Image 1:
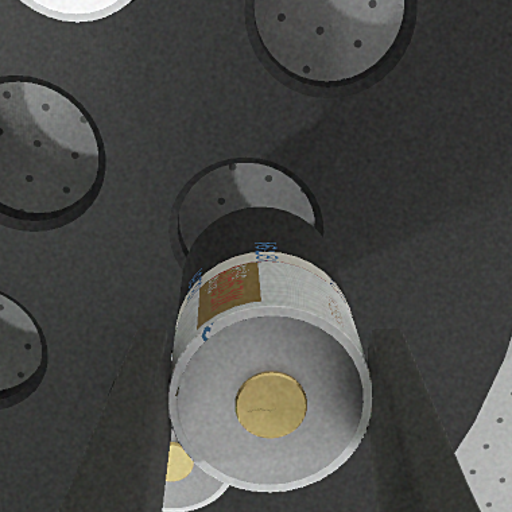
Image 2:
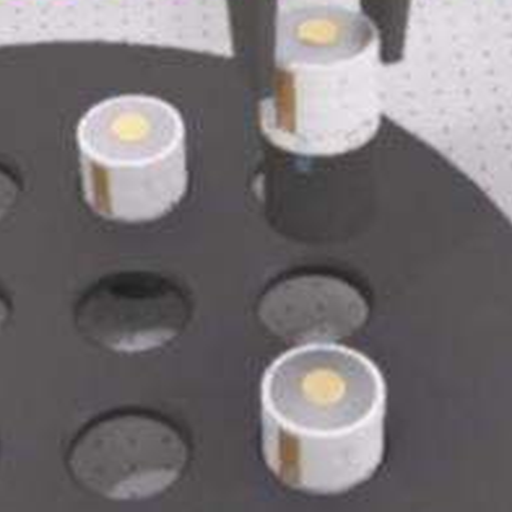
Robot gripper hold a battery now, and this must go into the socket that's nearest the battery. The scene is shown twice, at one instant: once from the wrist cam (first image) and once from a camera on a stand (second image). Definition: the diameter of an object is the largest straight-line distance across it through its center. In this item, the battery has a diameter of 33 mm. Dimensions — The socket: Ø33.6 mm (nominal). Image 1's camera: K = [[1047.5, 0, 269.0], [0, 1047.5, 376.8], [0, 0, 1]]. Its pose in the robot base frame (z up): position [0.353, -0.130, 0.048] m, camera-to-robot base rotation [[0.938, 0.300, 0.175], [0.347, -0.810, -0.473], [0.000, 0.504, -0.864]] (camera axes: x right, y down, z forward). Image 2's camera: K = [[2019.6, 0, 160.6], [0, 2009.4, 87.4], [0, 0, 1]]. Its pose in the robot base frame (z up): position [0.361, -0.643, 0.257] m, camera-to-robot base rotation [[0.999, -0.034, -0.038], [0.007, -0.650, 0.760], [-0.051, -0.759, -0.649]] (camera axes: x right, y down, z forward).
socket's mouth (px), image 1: [246, 232]
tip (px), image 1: [259, 282]
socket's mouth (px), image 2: [312, 299]
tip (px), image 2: [320, 211]
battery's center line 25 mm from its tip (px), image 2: [319, 141]
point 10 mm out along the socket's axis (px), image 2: [312, 276]
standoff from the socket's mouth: 33.6 mm
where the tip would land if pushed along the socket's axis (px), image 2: [320, 290]
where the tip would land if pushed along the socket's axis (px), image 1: [260, 222]

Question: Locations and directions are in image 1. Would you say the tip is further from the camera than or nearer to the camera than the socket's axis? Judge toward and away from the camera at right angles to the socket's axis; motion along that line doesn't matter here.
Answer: nearer

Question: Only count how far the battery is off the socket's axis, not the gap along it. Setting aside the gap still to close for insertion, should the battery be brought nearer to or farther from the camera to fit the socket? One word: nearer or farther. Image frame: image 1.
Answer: farther

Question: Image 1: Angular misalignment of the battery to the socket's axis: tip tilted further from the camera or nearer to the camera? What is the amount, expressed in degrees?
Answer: 7° further

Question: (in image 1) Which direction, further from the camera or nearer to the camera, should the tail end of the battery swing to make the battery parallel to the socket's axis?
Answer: further

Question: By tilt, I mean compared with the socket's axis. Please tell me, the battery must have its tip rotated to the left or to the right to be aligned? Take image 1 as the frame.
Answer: To the right.

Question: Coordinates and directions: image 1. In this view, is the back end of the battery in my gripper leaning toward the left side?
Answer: No

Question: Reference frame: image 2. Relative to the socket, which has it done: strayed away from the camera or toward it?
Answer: away

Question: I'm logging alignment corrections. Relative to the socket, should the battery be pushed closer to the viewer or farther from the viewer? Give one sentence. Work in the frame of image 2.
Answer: It should be pushed closer to the viewer.
